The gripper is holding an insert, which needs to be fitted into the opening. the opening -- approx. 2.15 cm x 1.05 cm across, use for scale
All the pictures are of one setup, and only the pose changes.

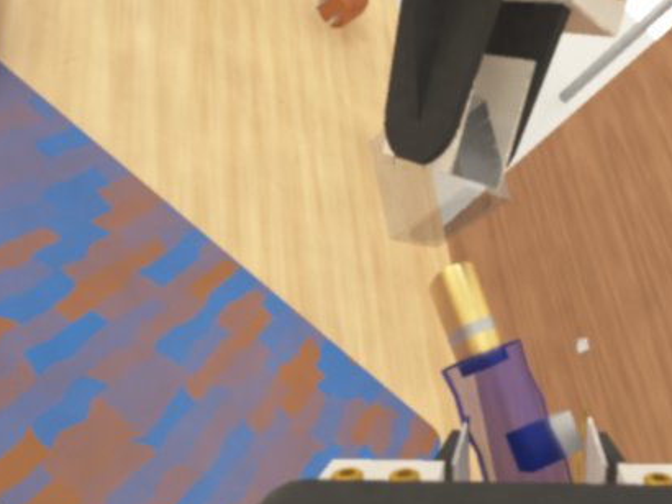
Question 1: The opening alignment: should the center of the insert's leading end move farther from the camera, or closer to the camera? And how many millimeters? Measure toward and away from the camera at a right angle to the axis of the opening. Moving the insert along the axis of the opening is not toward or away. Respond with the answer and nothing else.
closer, 3 mm
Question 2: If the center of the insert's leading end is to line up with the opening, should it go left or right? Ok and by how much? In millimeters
right, 3 mm
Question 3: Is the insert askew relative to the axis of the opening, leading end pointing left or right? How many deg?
left, 8°
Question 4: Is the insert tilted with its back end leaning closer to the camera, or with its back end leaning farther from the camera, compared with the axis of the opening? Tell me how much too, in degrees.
farther, 9°
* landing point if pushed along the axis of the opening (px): [437, 228]
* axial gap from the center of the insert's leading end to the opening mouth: 11 mm

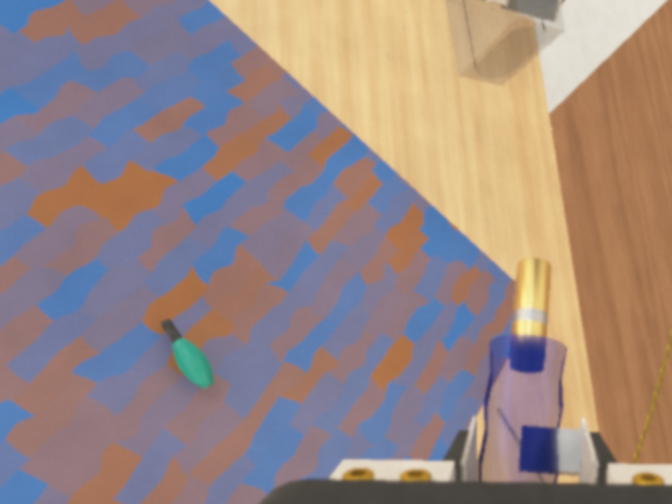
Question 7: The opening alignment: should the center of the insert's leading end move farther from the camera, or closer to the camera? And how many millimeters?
closer, 2 mm
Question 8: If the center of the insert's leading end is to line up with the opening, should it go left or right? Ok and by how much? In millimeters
right, 4 mm
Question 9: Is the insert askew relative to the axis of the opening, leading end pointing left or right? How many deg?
right, 13°
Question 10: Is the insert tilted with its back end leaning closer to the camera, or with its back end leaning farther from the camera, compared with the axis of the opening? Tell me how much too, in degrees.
closer, 14°
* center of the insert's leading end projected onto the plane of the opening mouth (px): [495, 61]
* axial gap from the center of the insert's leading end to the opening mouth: 53 mm

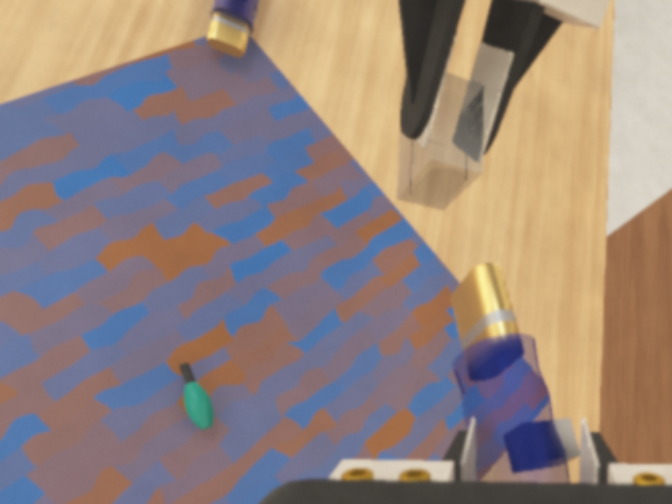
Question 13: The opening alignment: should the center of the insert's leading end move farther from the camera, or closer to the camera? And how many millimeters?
farther, 9 mm
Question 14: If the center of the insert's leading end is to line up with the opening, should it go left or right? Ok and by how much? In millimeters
left, 10 mm
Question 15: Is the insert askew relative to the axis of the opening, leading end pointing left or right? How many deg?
left, 13°
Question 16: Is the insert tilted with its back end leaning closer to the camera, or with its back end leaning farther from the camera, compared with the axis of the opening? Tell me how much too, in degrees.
closer, 10°
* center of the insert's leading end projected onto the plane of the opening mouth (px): [477, 172]
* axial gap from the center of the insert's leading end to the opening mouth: 28 mm

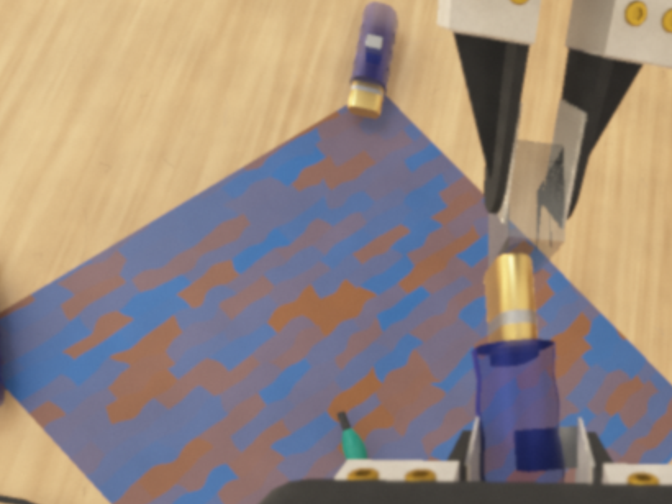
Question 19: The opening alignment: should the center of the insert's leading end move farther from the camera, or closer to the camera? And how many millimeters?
farther, 15 mm
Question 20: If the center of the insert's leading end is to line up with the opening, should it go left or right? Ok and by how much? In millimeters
right, 4 mm
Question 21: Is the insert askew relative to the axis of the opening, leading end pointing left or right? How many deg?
left, 4°
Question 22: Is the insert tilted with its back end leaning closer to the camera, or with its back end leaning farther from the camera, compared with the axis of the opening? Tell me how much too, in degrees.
farther, 3°
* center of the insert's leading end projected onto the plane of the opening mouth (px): [506, 234]
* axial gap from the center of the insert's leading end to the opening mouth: 8 mm
